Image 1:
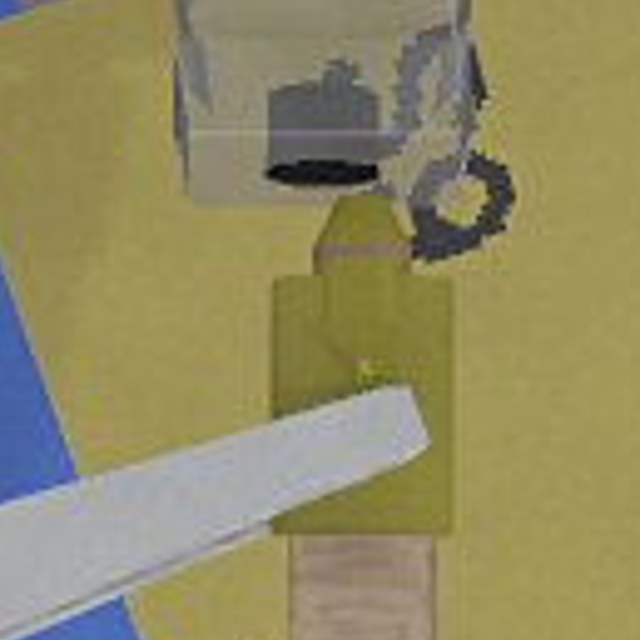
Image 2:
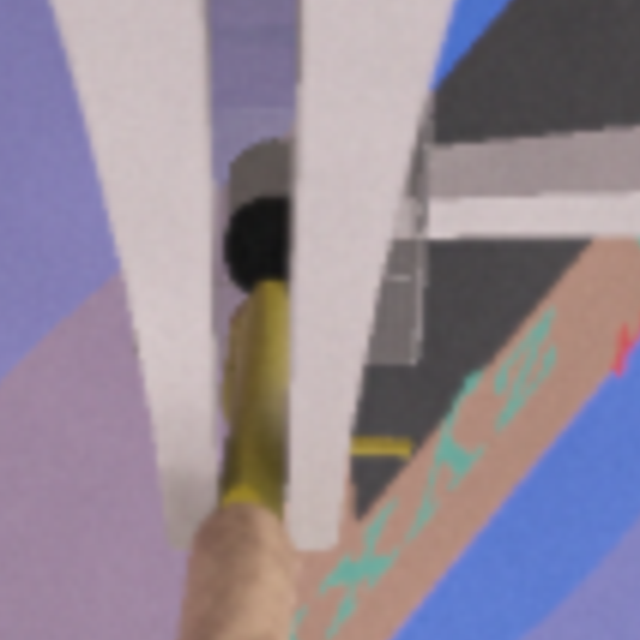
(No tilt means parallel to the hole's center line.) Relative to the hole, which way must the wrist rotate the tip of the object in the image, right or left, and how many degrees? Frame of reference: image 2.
Left, 4.9 degrees

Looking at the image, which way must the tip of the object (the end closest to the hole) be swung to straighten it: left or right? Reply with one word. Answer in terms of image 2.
left

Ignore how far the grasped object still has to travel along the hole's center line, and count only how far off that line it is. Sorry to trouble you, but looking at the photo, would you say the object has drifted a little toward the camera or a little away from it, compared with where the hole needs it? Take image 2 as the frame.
away

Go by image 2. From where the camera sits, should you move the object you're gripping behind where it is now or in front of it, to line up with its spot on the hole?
In front
